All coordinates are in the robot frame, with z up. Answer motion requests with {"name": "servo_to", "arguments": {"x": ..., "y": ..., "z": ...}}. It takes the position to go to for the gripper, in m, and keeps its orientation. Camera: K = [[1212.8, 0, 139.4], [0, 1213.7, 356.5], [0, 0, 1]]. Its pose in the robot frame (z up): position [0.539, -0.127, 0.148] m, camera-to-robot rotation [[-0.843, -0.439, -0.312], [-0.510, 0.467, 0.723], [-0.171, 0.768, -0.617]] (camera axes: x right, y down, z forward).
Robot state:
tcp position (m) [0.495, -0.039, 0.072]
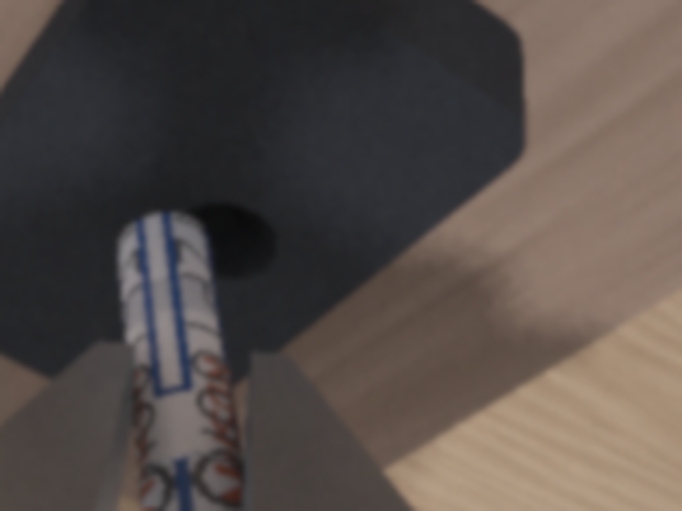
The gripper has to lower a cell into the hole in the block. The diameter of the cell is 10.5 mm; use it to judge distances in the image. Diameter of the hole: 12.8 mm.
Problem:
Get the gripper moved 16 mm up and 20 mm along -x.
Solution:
{"name": "servo_to", "arguments": {"x": 0.475, "y": -0.039, "z": 0.088}}
